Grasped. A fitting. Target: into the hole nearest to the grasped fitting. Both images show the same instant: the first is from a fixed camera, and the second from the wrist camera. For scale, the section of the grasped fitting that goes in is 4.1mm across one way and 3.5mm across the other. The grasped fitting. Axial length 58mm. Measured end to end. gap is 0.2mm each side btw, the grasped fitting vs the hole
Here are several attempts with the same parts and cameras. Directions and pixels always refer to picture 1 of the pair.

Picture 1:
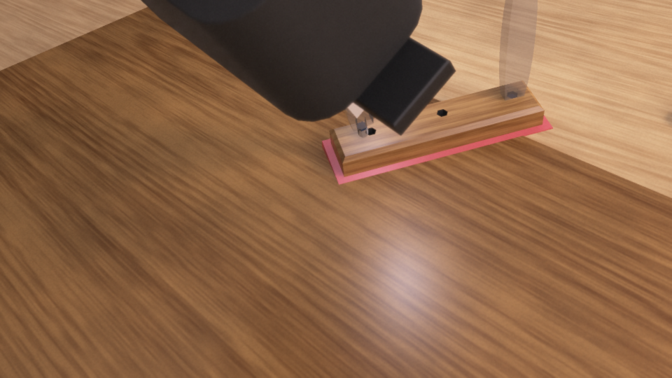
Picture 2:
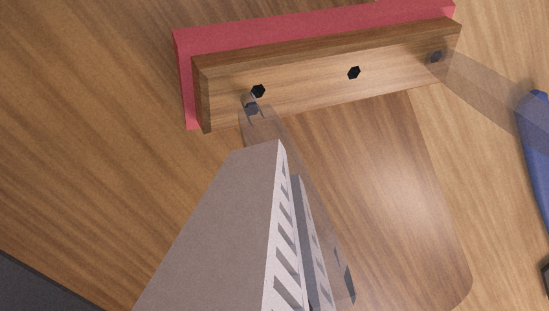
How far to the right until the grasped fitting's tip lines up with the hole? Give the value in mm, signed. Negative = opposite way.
2.8
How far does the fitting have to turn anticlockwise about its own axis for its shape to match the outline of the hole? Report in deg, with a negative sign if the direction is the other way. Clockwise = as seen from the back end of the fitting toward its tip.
-4.6
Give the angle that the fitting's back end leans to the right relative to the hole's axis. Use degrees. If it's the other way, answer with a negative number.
-4.2
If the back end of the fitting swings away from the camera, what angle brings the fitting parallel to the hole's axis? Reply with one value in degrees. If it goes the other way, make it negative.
8.4
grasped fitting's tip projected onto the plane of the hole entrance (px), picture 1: (363, 134)
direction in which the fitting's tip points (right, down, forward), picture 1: [0.16, 0.55, 0.82]

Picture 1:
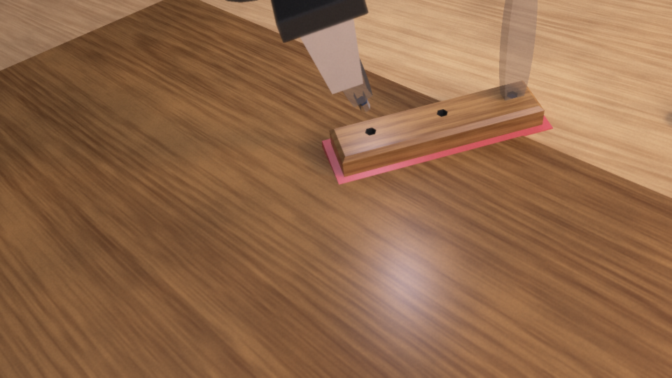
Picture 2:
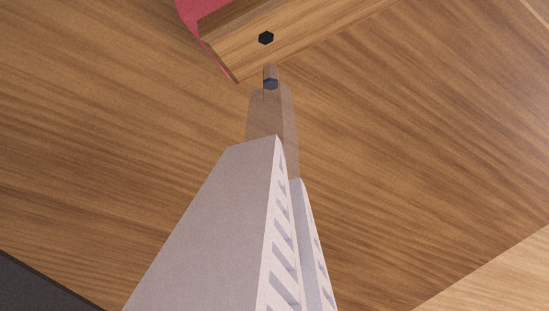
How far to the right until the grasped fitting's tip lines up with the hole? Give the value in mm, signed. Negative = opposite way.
1.1
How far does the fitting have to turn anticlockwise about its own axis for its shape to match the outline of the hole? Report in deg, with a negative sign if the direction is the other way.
-10.5
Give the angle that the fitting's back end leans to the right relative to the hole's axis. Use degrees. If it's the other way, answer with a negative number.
-13.6
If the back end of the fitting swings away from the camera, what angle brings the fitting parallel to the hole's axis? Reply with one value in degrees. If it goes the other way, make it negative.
10.1
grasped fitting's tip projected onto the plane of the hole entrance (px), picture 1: (367, 130)
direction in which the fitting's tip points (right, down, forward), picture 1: [0.32, 0.50, 0.81]

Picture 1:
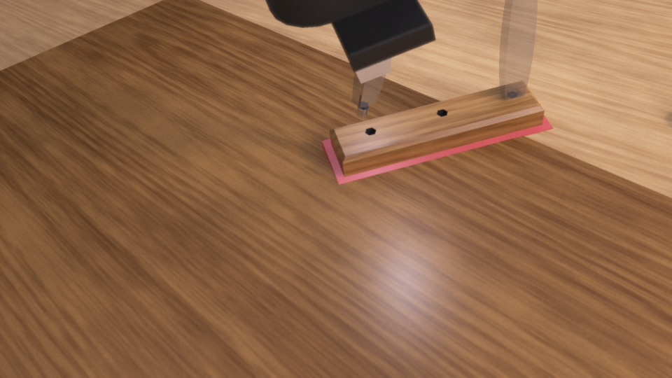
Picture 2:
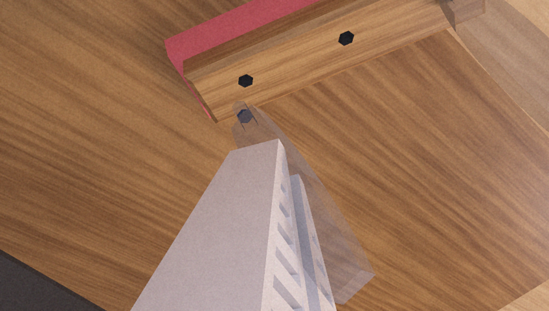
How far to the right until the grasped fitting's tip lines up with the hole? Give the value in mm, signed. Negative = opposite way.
3.0
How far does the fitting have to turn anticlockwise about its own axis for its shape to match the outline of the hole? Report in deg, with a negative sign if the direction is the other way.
-23.3
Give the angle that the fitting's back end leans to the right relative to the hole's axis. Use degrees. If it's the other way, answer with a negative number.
13.9
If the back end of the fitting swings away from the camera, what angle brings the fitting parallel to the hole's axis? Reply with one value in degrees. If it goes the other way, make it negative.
-2.8
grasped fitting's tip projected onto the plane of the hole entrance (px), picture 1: (362, 133)
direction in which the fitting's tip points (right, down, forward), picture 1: [-0.15, 0.71, 0.69]

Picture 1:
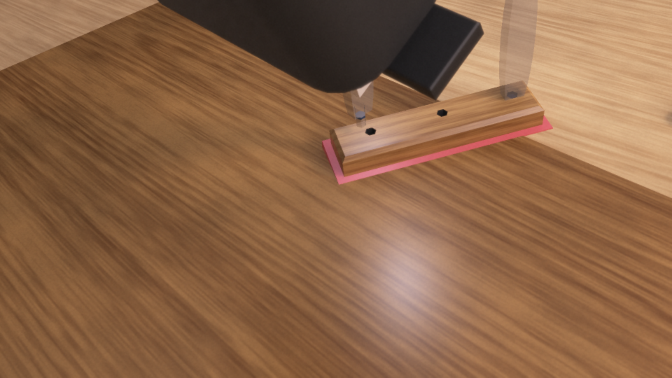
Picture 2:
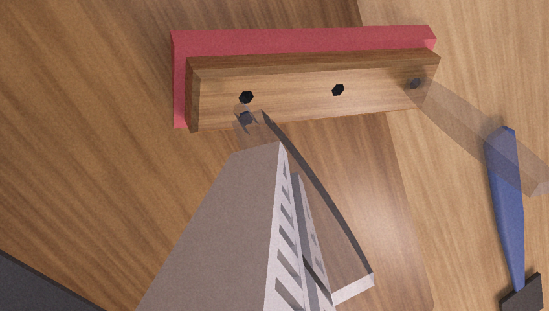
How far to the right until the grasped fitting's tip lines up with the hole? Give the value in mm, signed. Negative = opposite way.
3.4
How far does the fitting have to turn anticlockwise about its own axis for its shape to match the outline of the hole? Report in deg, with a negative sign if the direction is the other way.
-21.5
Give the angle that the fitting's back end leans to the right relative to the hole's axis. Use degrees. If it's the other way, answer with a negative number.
0.0
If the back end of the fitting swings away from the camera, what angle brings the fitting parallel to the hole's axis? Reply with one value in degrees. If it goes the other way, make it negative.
0.0
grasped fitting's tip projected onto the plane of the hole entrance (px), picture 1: (362, 134)
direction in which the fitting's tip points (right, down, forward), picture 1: [0.09, 0.67, 0.74]
